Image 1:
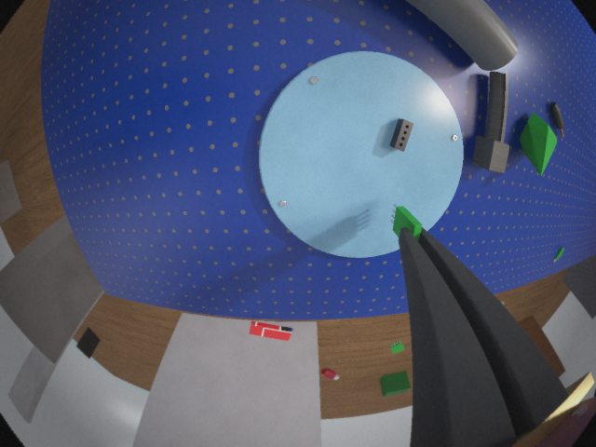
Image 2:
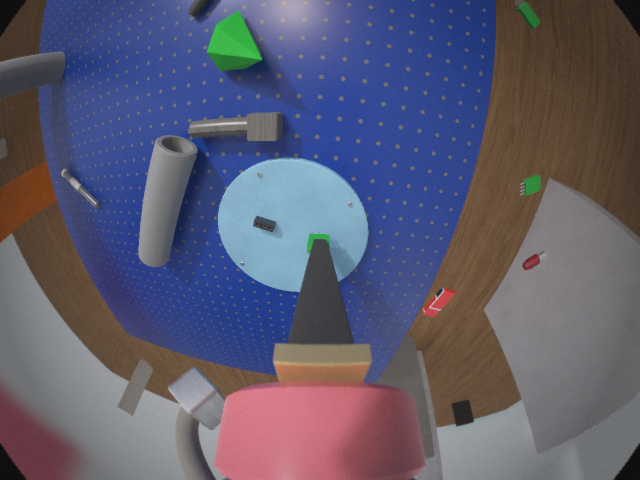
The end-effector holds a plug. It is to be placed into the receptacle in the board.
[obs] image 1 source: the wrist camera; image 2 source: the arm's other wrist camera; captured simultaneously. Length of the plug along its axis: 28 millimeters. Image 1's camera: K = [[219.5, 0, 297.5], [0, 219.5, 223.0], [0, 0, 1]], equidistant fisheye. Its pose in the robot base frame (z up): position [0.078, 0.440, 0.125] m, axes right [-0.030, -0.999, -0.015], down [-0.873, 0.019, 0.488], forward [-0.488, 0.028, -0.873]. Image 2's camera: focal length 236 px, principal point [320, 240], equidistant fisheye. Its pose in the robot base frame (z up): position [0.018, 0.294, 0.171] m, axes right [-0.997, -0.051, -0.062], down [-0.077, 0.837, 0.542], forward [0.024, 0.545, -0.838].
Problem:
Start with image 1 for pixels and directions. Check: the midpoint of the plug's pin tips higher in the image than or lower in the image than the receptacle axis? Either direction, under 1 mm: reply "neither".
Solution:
lower

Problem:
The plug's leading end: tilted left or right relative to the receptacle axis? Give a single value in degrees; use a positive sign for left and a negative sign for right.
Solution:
5

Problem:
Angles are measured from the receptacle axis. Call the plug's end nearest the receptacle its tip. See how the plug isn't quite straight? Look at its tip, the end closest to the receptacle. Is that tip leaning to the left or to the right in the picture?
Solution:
Left

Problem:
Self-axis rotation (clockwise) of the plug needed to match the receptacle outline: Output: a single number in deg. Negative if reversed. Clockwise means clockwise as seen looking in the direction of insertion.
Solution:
18

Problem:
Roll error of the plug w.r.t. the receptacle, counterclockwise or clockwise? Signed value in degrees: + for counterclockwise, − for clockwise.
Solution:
18

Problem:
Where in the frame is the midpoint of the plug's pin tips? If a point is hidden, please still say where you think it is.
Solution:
[392, 212]

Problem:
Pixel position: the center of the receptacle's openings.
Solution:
[404, 135]

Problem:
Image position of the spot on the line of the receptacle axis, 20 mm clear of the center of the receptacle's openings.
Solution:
[422, 141]

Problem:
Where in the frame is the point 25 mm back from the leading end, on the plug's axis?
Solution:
[413, 235]

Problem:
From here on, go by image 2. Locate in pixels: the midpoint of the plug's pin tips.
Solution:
[319, 232]

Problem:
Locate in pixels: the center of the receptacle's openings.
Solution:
[263, 226]

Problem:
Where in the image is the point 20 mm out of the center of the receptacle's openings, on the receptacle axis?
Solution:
[256, 239]

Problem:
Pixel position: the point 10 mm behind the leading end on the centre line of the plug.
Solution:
[319, 238]

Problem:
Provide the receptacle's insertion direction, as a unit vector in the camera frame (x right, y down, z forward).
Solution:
[0.06, -0.54, 0.84]

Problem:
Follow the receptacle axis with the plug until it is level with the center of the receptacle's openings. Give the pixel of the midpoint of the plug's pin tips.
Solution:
[319, 231]

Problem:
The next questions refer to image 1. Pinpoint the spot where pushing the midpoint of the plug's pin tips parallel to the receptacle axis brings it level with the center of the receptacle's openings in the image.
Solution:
[392, 211]
